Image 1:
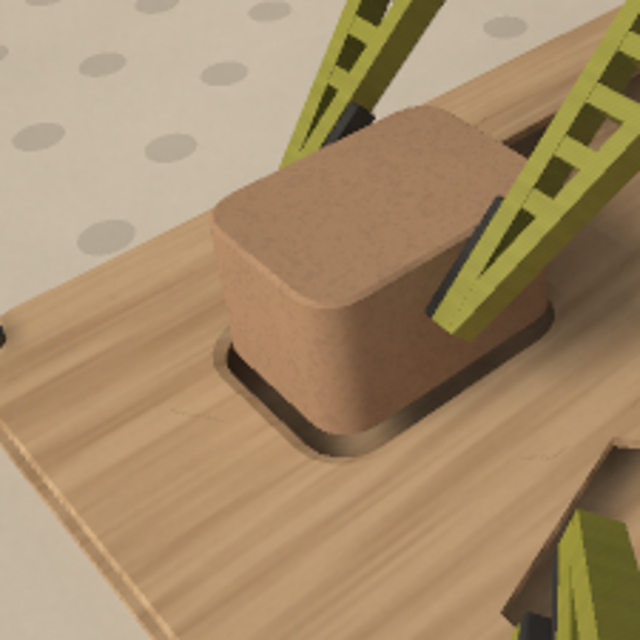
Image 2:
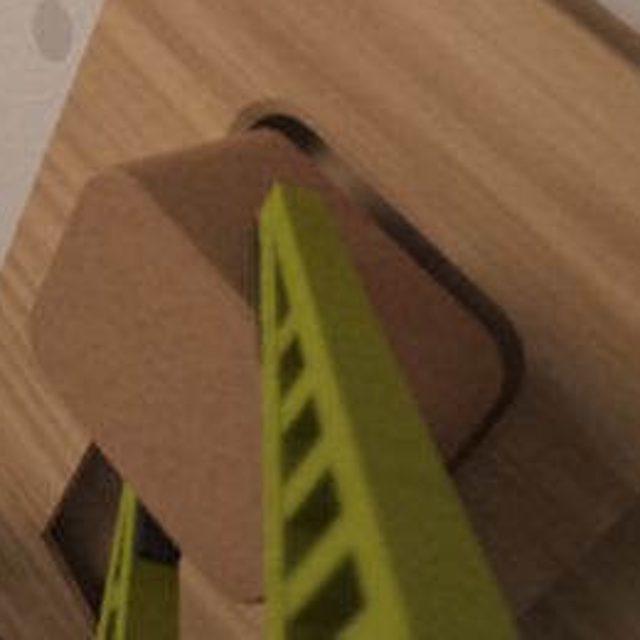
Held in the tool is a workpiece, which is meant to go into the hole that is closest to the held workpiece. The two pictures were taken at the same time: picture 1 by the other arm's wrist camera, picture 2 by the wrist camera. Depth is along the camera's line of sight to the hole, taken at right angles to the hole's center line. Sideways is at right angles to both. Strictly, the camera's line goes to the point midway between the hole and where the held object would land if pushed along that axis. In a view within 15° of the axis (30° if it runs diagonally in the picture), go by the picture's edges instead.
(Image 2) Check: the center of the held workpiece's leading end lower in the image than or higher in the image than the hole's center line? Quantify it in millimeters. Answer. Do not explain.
lower, 0.3 mm
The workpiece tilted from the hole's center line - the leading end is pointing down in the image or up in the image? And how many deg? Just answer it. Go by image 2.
up, 0.1°
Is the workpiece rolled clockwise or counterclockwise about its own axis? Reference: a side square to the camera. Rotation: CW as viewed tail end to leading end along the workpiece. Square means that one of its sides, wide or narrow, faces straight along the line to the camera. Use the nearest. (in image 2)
counterclockwise
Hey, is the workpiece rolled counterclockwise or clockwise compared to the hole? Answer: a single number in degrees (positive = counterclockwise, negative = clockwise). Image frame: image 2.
0.0
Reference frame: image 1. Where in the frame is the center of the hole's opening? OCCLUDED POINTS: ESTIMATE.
(392, 328)
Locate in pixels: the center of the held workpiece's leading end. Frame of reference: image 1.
(393, 320)
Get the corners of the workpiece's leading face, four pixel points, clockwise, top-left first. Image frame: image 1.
(223, 338), (435, 218), (559, 303), (342, 447)
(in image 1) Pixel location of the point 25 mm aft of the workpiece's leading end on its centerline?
(380, 199)
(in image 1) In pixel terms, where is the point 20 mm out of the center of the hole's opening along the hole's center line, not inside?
(382, 233)
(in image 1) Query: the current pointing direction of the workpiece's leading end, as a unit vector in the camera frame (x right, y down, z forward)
[0.01, 0.84, 0.54]
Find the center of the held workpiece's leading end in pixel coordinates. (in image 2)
(324, 326)
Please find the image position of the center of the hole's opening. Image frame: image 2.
(330, 321)
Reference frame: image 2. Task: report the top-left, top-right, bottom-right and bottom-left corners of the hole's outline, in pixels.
(263, 87), (547, 357), (394, 541), (163, 286)
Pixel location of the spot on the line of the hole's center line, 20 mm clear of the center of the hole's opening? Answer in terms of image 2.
(216, 370)
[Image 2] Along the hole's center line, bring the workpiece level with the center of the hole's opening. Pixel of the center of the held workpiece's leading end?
(332, 322)
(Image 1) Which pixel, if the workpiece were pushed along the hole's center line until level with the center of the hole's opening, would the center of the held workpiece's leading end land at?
(394, 327)
